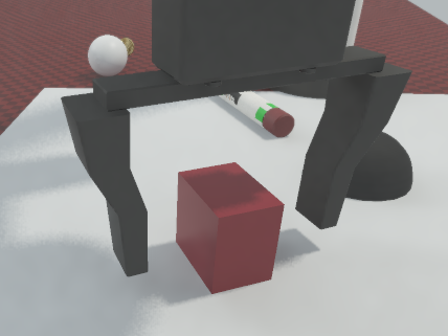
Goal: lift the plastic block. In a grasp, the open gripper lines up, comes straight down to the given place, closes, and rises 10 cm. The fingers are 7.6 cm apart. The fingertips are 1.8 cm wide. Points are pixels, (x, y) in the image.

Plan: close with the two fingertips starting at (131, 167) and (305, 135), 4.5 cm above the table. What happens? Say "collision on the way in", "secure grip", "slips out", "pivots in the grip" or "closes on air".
closes on air
